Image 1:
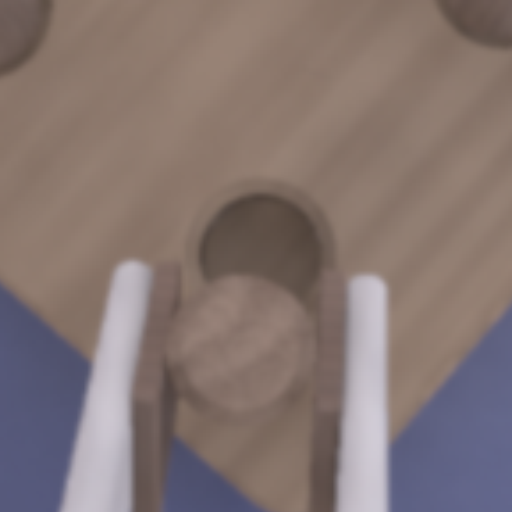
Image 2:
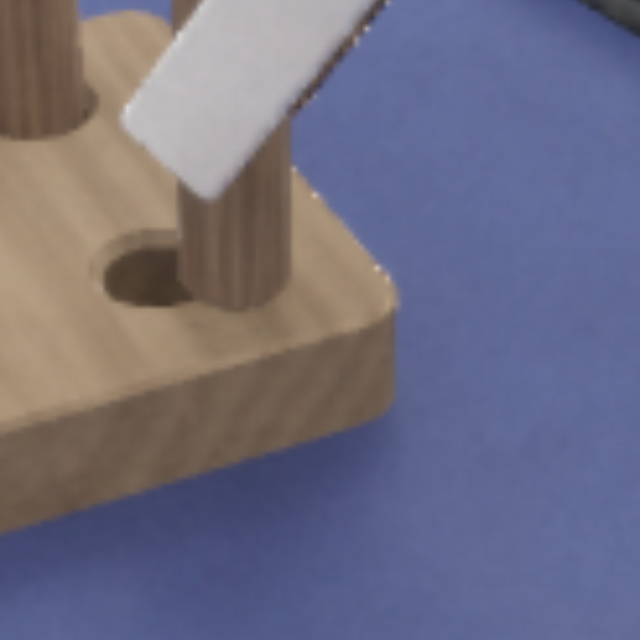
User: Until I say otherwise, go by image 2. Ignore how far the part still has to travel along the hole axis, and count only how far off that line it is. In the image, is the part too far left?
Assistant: No

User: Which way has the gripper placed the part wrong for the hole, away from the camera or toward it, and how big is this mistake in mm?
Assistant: Toward the camera, 4 mm.

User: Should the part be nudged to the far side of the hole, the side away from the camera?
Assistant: Yes

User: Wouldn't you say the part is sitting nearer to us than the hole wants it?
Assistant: Yes
